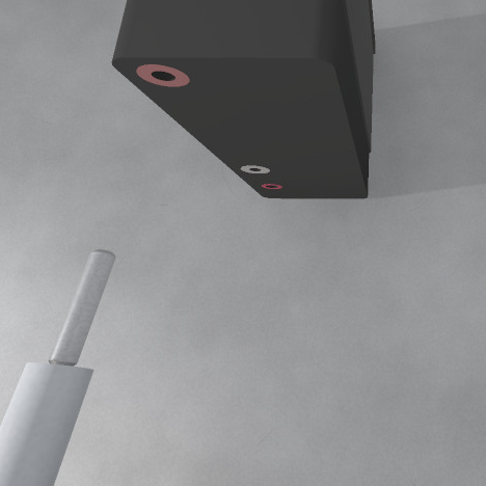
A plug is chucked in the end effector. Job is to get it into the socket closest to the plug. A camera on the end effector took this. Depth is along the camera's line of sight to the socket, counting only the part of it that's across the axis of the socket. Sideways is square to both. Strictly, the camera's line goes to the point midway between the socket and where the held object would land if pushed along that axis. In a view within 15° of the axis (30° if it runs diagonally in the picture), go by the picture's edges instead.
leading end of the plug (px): (104, 251)
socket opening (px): (163, 76)
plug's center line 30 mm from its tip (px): (25, 460)
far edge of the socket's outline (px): (162, 80)
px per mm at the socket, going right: 5.6
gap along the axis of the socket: 34.0 mm
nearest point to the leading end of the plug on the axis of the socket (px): (128, 251)
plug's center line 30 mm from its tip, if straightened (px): (60, 454)
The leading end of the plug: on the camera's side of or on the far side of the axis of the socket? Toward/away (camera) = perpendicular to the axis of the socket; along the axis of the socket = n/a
far side
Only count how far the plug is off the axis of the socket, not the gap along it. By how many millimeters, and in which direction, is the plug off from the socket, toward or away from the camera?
2.5 mm away from the camera
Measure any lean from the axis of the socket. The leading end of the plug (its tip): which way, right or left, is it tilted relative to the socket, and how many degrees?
Right, 8°
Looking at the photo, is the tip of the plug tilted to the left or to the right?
To the right.
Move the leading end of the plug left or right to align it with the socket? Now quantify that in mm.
right, 3.6 mm
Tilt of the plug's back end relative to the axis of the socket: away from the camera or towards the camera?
towards
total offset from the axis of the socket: 4.4 mm
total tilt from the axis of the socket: 11°
